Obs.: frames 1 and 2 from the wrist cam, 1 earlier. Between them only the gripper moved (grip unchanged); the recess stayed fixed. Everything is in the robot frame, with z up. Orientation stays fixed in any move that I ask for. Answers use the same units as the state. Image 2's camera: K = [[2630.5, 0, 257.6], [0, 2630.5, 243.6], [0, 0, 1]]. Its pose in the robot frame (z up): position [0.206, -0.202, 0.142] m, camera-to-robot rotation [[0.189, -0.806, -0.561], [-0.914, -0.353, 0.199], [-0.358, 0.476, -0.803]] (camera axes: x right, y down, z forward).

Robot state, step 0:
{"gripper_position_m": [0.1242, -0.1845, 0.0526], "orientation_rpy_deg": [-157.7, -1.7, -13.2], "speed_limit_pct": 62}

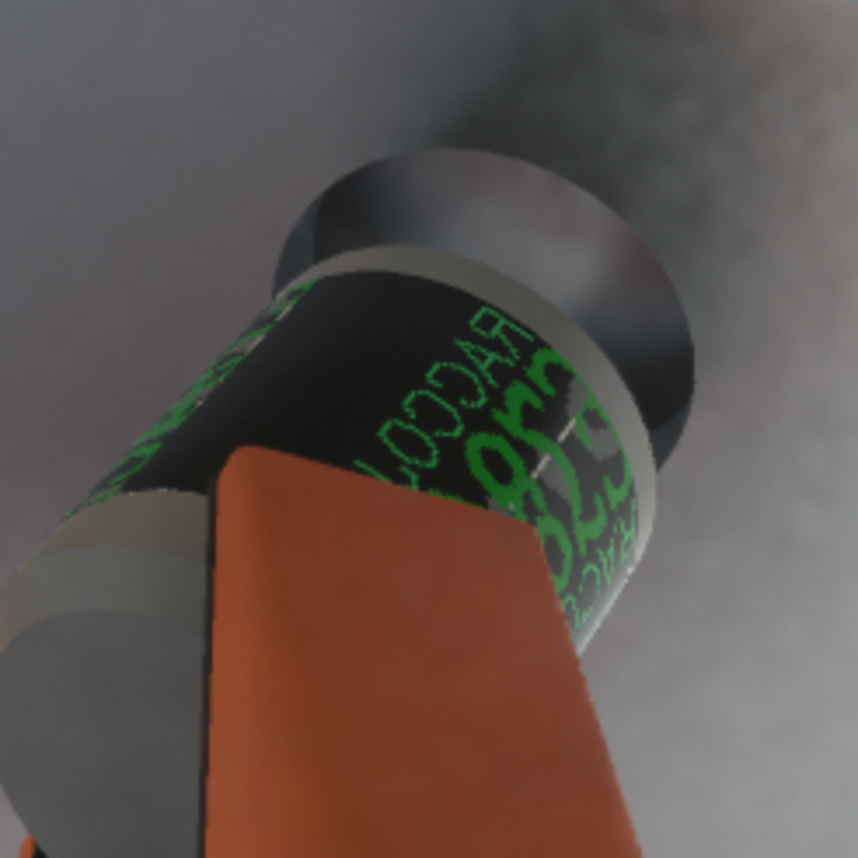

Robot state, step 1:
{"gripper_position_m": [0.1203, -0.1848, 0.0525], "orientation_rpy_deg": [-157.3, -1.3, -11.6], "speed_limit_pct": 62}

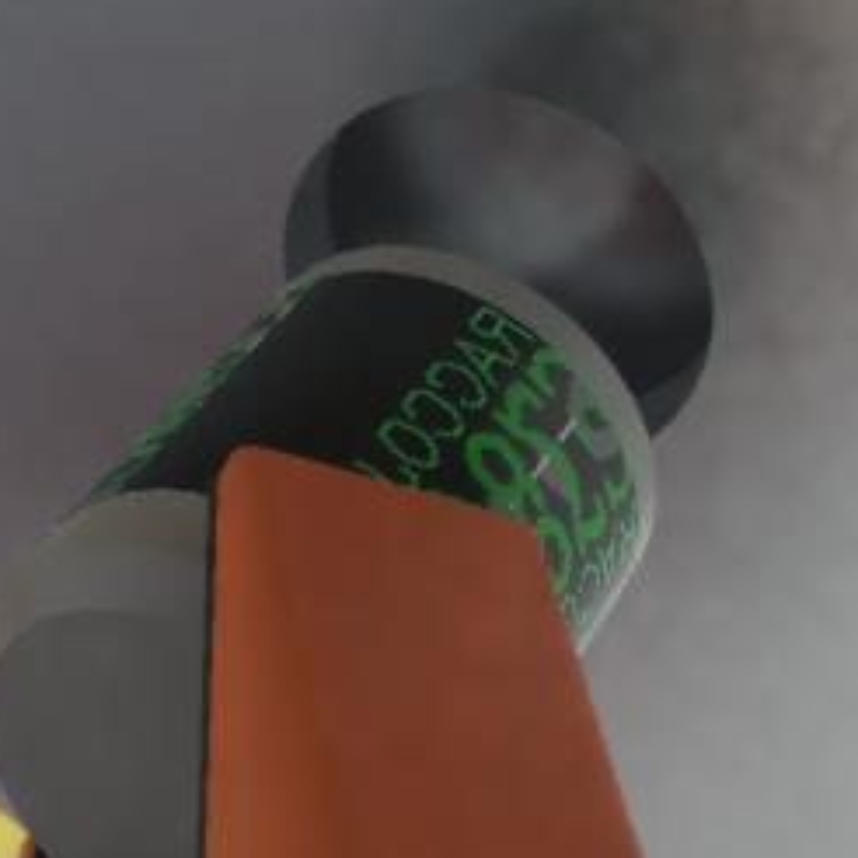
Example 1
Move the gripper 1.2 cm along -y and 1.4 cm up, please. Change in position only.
[0.0000, -0.0120, 0.0140]

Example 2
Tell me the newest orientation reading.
[-157.3, -1.3, -11.6]

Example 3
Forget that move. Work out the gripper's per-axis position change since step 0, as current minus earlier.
[-0.0039, -0.0003, -0.0001]

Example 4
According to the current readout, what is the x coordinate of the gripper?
0.1203
